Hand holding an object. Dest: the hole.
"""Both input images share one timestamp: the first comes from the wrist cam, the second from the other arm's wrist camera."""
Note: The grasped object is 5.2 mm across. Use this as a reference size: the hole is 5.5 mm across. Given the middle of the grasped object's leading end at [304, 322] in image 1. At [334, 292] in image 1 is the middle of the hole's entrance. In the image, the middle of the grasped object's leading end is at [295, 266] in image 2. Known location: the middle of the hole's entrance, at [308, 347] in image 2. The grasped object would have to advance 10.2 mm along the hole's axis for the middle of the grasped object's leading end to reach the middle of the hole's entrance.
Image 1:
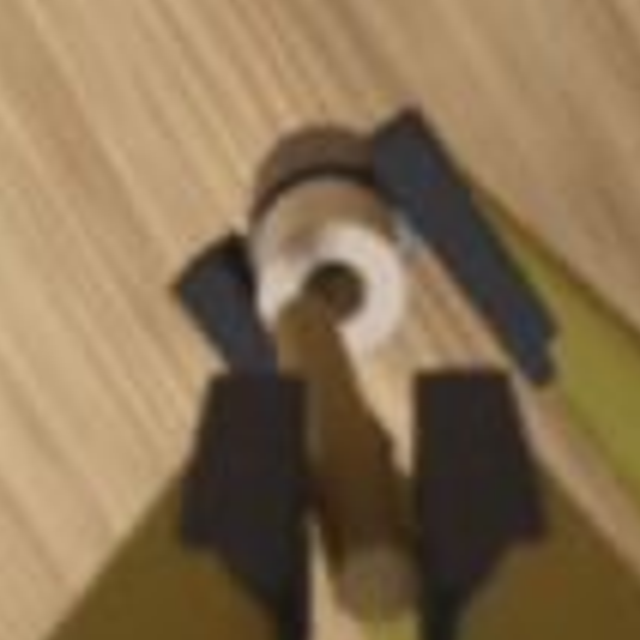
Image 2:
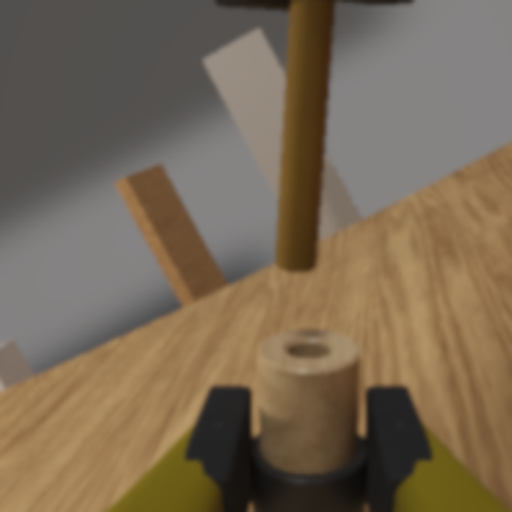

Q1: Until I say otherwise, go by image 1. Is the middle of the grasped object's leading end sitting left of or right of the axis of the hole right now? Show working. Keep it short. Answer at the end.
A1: Tip at [304, 322], hole at [334, 292]
Gap along the axis ≈ 10.2 mm
Pushed straight in, it lands at [303, 284]
Its miss has a component of 30.0 px left
Scale that way ≈ 11.74 px/mm
Offset = 30.0 / 11.74 = 2.6 mm
Answer: left

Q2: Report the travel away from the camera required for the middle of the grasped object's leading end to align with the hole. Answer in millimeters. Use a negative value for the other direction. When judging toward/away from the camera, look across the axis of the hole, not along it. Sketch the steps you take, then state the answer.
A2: Image 1: tip at [304, 322], hole at [334, 292]
Image 2: tip at [295, 266], hole at [308, 347]
Let g be the gap along the axis, d the offset away from image 1's camera, and s the offset to the right in image 1
s ≈ -2.6 mm
In image 1 it looks 2.2 mm out along the axis: 0.31 g + 0.95 d + 0.03 s = 2.2
In image 2 it looks 10.1 mm out along the axis: 0.91 g - 0.35 d - 0.23 s = 10.1
Solving: g = 10.1 mm, d = -0.9 mm
Answer: 0.9

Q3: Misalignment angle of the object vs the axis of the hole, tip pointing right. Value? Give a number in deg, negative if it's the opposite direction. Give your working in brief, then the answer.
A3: Tip at [304, 322]
30 mm back along its center line: [346, 473]
If it were straight, that would be at [309, 476]
The difference has a component of 37.6 px right
At about 16.31 px/mm, that's 37.6 / 16.31 = 2.3 mm
Its tail end leans asin(2.3 / 30) = 4° that way, so its tip points left
Answer: -4
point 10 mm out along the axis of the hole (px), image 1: [337, 330]
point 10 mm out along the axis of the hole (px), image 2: [309, 273]
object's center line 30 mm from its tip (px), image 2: [311, 20]
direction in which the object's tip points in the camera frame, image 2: [-0.07, 0.98, 0.17]
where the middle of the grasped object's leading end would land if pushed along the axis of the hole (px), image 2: [295, 340]
